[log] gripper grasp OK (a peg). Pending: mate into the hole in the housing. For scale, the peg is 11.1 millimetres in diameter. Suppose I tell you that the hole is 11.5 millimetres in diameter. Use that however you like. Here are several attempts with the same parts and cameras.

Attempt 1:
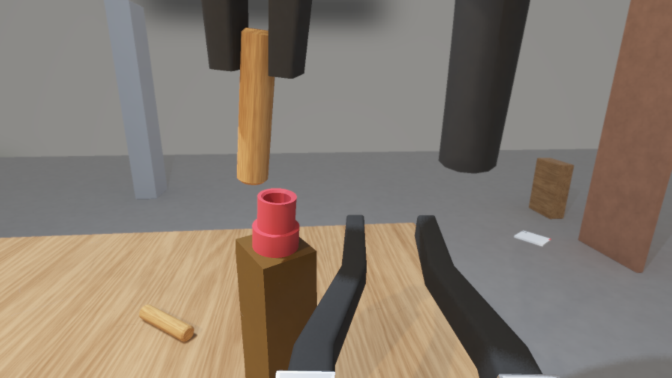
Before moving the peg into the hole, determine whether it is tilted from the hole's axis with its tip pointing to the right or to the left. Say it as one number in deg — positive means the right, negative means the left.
-2
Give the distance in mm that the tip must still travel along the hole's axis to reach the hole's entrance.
11.7 mm

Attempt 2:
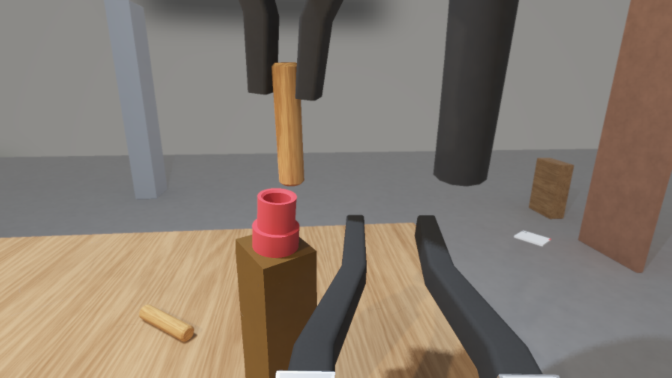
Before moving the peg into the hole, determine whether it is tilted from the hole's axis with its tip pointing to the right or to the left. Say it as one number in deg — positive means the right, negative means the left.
6
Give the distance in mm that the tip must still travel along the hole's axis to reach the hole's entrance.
0.8 mm

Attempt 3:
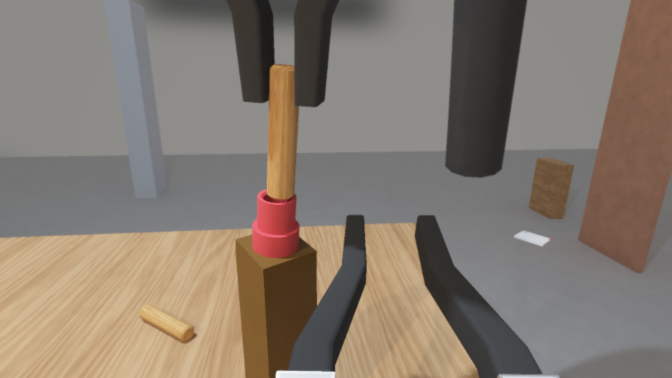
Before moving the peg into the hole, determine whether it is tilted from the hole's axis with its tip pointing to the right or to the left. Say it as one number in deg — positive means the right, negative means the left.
0
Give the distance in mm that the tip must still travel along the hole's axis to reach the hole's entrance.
0.8 mm

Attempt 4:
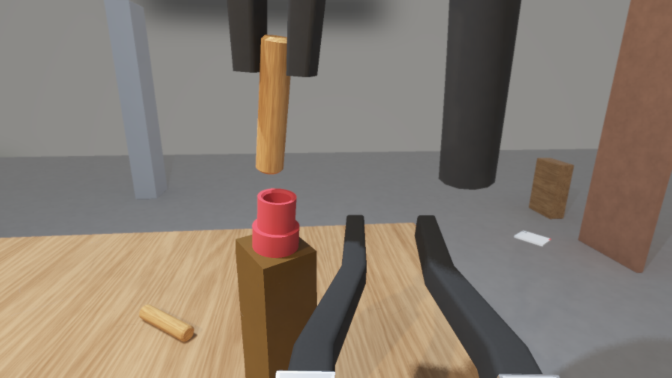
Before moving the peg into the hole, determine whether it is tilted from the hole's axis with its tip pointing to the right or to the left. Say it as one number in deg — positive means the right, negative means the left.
-2
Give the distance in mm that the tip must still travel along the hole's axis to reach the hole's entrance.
10.1 mm

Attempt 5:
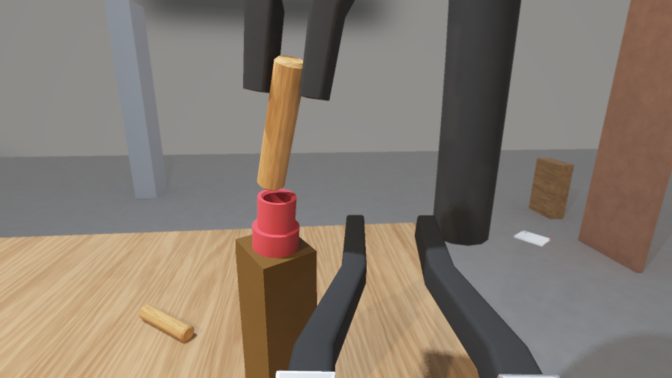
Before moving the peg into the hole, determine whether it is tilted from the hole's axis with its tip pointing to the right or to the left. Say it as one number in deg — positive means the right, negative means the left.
-7
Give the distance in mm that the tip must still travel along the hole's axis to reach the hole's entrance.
4.5 mm
